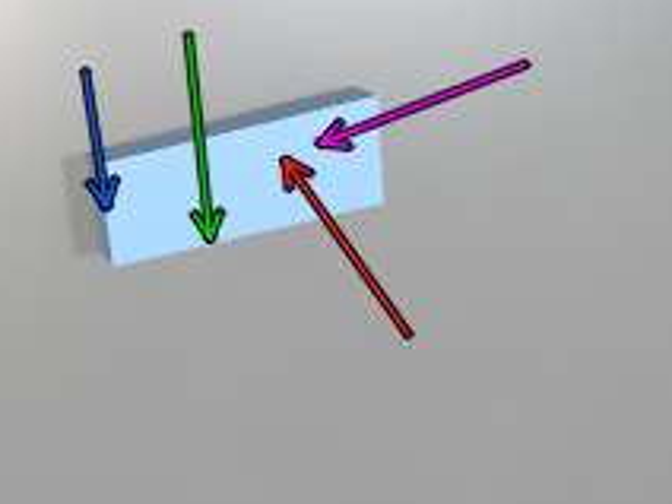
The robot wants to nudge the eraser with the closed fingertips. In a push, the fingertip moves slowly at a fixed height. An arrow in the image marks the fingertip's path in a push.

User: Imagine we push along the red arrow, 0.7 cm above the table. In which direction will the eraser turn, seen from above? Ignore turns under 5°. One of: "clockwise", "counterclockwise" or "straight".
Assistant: counterclockwise
